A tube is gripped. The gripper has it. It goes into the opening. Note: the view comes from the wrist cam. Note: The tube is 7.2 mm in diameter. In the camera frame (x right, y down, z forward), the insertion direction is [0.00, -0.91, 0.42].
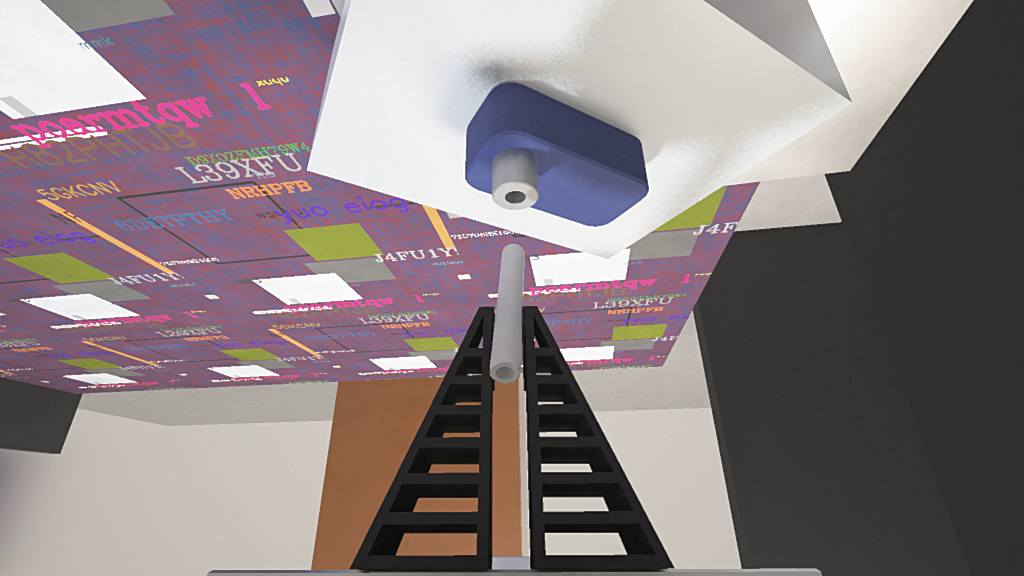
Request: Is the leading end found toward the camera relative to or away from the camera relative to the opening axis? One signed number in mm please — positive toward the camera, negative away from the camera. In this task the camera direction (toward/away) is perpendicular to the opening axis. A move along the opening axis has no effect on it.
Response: 2.1
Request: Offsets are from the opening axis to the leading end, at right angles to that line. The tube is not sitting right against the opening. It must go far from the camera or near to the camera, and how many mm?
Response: Far from the camera, by 2.1 mm.
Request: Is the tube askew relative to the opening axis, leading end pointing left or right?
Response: Right
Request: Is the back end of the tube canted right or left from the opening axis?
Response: Left
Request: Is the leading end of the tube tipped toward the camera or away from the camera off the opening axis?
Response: Away
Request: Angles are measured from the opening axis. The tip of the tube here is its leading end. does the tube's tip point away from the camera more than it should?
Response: yes
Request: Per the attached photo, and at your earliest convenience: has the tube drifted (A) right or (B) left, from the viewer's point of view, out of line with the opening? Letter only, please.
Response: B
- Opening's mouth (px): (515, 197)
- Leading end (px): (513, 253)
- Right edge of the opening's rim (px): (526, 197)
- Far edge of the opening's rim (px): (515, 203)
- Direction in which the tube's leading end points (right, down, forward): [0.06, -0.59, 0.80]
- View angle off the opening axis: 54 deg
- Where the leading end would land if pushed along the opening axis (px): (512, 193)
